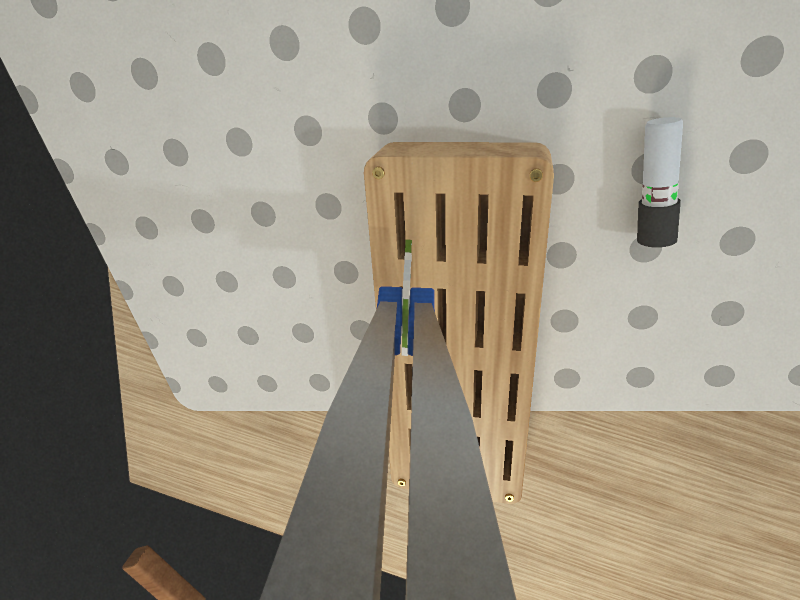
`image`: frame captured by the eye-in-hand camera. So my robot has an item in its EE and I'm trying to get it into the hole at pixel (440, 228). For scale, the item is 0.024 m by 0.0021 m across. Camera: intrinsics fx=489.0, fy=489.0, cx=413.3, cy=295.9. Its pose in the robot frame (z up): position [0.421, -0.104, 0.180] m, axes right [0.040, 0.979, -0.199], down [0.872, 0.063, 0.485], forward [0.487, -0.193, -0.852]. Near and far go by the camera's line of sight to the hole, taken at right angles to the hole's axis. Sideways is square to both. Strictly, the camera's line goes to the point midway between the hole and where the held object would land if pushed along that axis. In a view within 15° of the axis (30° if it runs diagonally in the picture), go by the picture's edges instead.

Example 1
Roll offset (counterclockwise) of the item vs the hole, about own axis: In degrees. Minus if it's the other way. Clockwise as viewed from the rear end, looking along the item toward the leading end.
-5

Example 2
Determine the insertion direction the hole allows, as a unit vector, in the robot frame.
[0.00, 0.00, -1.00]

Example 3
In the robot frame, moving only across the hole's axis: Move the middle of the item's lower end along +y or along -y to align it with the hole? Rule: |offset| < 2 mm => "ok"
+y

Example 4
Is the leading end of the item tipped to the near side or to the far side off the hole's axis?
near side

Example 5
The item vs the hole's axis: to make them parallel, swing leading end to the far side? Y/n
yes

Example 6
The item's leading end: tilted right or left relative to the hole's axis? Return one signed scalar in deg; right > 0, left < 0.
-13

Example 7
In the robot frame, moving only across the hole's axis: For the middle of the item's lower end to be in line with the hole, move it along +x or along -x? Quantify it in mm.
13.5 mm -x

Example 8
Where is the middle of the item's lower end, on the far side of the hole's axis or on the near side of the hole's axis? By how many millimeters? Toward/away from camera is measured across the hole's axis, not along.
16.9 mm to the far side

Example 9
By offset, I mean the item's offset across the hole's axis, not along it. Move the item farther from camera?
No
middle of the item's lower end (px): [408, 267]
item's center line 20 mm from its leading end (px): [406, 303]
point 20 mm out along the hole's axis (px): [431, 252]
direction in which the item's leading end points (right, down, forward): [0.02, -0.63, 0.78]
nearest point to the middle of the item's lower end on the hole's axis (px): [438, 233]
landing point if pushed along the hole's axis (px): [410, 262]
